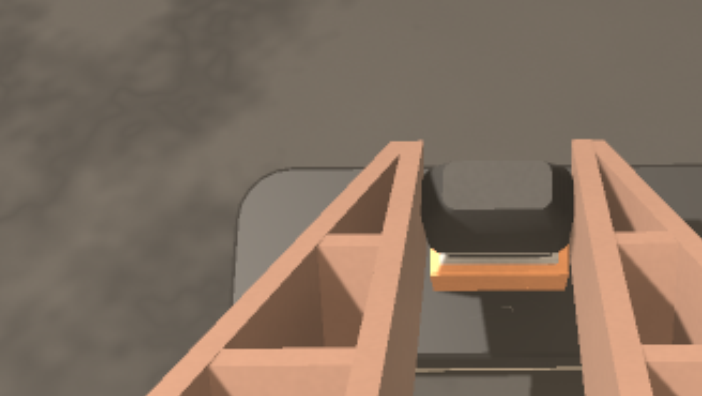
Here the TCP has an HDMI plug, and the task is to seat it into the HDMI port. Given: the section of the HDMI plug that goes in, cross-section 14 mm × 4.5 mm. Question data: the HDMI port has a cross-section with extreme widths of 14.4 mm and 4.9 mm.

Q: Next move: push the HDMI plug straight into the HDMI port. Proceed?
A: Yes. It's lined up and straight, so slide it straight in.

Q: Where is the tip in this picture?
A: [498, 239]

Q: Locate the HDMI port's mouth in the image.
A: [499, 240]

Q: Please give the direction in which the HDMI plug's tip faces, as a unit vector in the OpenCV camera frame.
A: [-0.01, 0.33, 0.94]

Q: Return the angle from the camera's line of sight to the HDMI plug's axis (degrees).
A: 14

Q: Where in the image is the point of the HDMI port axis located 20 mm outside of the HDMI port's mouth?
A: [498, 201]

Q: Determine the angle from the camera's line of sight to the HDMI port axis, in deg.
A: 13

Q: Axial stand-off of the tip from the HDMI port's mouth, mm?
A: Can't tell exactly when looking along the axis: roughly 0 to 3 mm. A look from the side would settle it.

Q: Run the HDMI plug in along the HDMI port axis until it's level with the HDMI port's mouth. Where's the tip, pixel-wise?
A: [498, 240]

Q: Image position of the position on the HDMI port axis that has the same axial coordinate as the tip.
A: [499, 238]
